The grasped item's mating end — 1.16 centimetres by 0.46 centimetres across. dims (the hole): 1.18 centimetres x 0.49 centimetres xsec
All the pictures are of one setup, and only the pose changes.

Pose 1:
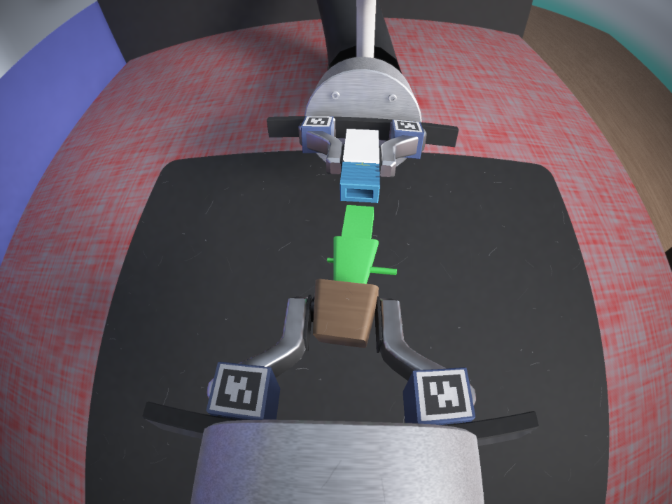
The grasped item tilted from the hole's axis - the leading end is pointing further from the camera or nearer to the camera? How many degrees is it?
nearer, 11°

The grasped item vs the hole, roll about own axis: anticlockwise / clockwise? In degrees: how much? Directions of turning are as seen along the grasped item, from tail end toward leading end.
anticlockwise, 4°

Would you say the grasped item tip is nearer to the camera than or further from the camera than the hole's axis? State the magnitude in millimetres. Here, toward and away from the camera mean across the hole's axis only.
further, 1.8 mm

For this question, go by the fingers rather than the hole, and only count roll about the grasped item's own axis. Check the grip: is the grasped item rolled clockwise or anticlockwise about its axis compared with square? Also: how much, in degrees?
anticlockwise, 6°

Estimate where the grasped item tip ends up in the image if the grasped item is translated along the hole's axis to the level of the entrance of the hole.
(361, 197)

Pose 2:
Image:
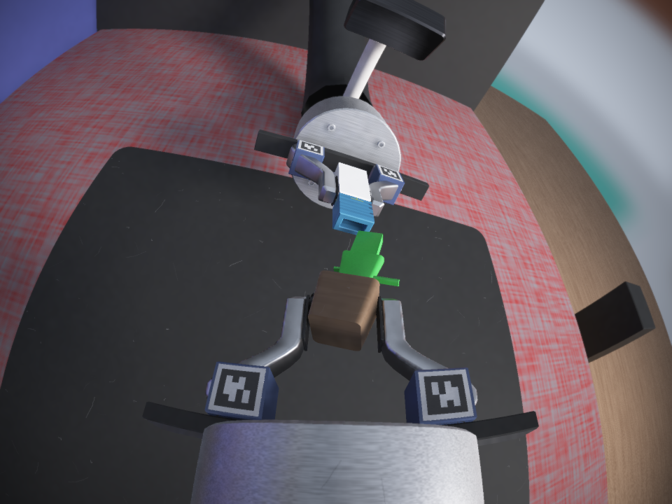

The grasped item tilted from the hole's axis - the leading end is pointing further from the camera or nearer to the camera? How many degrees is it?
further, 6°

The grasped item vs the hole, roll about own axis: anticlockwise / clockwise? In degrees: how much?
anticlockwise, 24°

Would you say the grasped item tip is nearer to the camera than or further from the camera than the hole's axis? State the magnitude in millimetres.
further, 3.9 mm

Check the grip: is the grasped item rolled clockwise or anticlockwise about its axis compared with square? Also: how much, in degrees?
anticlockwise, 4°

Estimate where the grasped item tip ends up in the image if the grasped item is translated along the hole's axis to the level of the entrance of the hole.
(370, 230)

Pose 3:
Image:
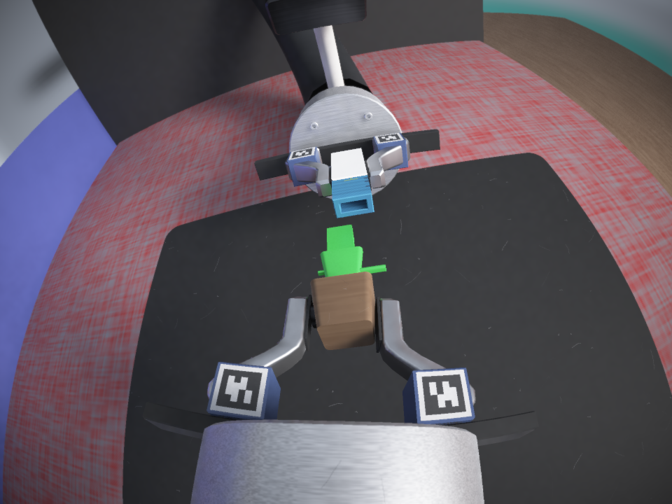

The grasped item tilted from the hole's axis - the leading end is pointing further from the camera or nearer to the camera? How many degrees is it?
nearer, 1°

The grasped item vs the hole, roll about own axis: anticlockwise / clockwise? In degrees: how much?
clockwise, 1°

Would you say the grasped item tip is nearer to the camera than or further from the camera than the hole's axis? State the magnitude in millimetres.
further, 12.4 mm

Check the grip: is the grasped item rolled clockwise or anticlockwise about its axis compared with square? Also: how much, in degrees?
anticlockwise, 10°

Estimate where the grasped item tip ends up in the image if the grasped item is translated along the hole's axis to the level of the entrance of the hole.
(339, 229)

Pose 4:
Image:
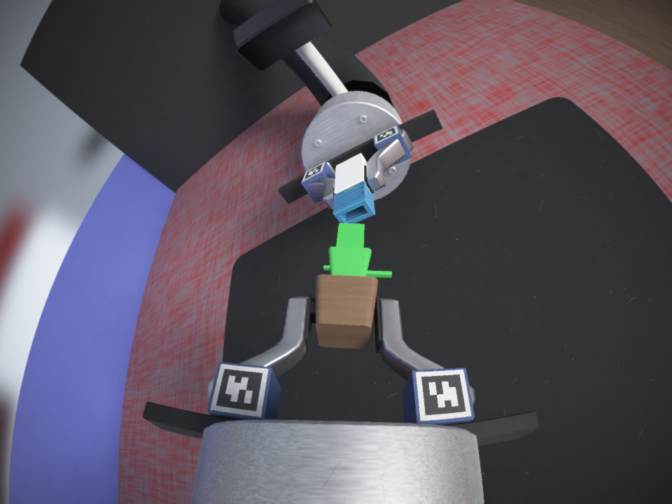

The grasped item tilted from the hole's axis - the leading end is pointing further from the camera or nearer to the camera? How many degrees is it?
nearer, 2°

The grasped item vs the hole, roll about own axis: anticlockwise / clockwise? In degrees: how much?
clockwise, 30°

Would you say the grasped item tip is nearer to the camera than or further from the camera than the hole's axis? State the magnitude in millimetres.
further, 2.2 mm

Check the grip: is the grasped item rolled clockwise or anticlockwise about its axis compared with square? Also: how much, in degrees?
anticlockwise, 2°

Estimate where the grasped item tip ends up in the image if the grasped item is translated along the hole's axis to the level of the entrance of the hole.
(351, 218)

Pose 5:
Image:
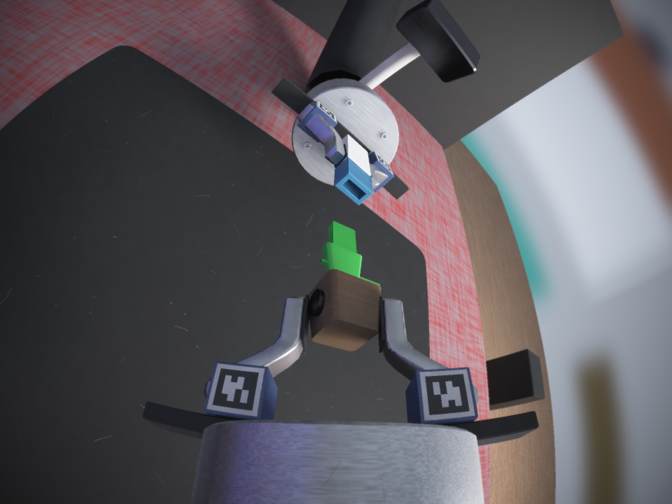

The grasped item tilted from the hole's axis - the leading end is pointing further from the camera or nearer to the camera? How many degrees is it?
nearer, 1°

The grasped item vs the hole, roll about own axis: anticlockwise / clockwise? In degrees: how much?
anticlockwise, 14°

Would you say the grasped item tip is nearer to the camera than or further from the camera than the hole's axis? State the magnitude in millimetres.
further, 10.0 mm

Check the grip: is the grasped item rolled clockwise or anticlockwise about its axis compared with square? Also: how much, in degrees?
clockwise, 30°

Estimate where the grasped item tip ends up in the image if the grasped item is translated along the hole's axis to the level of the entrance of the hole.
(342, 206)

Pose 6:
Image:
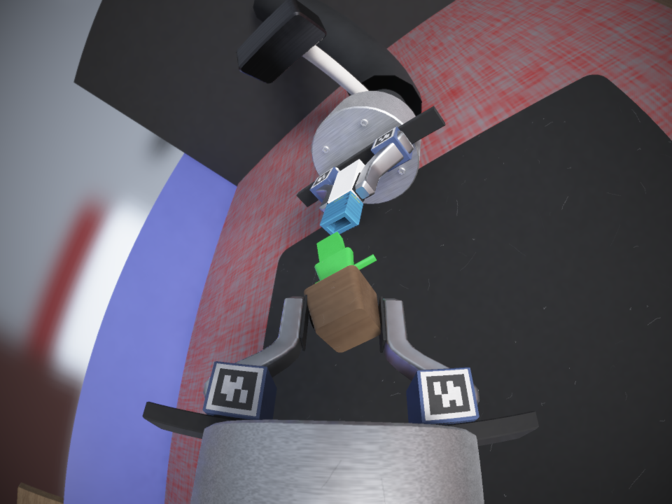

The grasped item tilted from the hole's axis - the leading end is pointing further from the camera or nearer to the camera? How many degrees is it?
further, 17°

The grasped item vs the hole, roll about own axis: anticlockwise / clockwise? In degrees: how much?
clockwise, 11°

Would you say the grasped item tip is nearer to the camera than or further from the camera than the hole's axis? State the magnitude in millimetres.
further, 1.4 mm

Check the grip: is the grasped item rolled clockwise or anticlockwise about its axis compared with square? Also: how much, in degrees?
anticlockwise, 30°

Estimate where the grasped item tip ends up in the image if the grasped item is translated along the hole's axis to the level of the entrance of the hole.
(333, 226)

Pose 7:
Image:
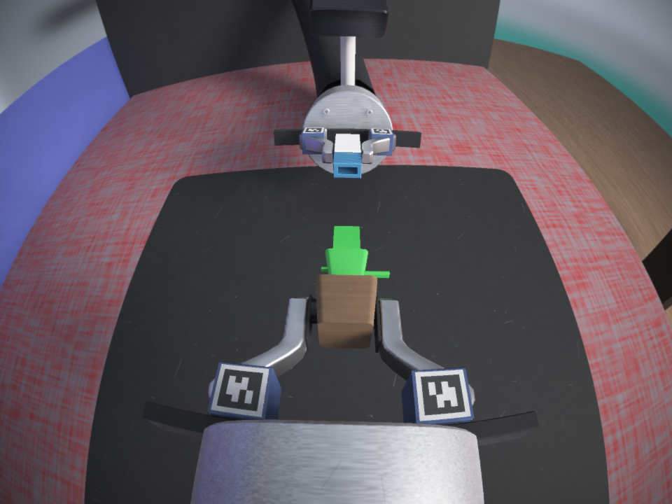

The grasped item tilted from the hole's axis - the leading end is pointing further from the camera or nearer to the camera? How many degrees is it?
0°

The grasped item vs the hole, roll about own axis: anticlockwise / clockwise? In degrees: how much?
0°

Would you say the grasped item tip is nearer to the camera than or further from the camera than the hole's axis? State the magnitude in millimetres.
0.0 mm

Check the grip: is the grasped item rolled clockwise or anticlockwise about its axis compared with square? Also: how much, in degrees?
0°

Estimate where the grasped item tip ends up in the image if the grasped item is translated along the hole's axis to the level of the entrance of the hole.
(347, 170)

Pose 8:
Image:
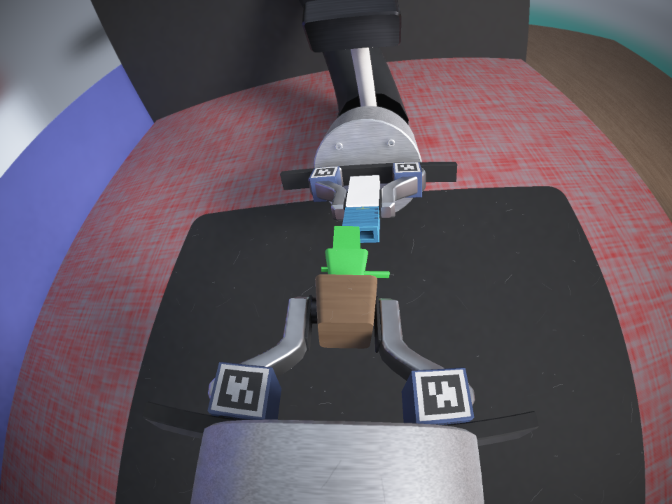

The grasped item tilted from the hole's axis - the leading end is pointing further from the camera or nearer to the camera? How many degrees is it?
further, 1°

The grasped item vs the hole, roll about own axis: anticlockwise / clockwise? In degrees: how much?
clockwise, 8°

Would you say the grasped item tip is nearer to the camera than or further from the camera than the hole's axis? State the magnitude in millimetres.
nearer, 5.4 mm

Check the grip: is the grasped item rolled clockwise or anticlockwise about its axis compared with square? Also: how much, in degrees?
0°

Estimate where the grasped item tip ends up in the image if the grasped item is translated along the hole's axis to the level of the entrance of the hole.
(347, 225)
